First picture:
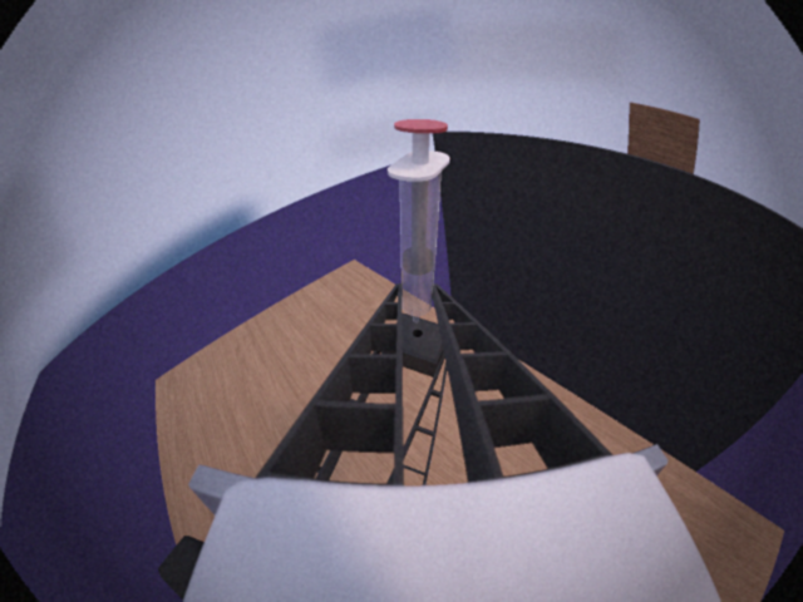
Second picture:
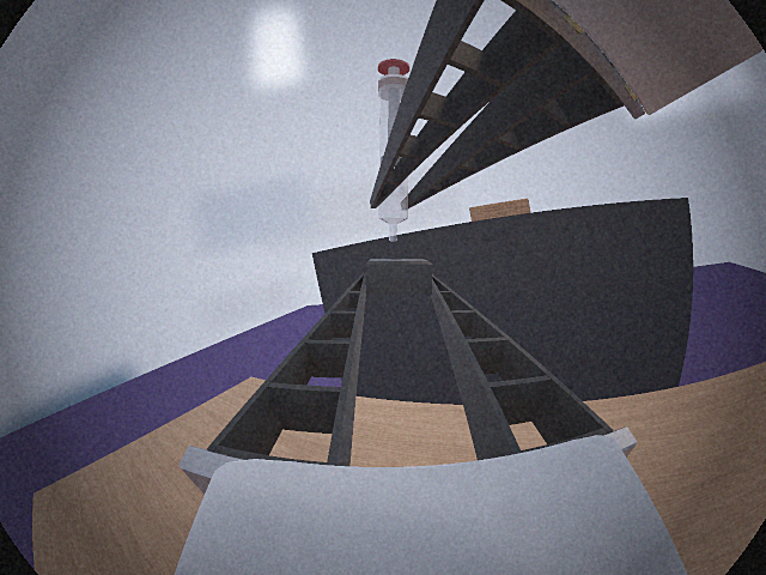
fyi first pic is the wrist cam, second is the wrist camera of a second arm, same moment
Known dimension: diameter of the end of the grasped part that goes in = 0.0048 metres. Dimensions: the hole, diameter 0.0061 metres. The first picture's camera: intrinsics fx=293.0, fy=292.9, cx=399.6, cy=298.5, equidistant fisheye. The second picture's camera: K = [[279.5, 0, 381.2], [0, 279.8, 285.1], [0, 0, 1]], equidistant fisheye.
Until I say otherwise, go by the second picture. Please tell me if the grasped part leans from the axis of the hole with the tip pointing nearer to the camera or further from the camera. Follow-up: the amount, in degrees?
3° further
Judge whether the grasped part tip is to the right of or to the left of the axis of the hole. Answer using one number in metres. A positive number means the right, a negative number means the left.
-0.002
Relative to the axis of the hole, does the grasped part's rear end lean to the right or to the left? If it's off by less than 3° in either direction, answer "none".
none
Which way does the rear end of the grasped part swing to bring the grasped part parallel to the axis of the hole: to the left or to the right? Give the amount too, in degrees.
1° left
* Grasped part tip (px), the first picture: (416, 320)
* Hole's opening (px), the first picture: (417, 333)
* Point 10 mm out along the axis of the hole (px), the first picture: (418, 321)
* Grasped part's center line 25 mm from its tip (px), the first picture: (417, 287)
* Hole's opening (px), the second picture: (395, 259)
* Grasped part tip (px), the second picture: (392, 241)
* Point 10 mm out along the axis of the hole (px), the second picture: (395, 240)
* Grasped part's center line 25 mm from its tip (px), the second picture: (393, 194)
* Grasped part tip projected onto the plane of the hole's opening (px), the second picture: (392, 259)
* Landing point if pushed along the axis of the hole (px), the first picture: (415, 331)
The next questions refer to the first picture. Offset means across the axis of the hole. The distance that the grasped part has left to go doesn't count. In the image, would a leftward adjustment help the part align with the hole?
No
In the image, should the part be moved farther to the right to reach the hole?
Yes
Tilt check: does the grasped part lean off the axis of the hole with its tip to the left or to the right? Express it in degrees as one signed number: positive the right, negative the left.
0
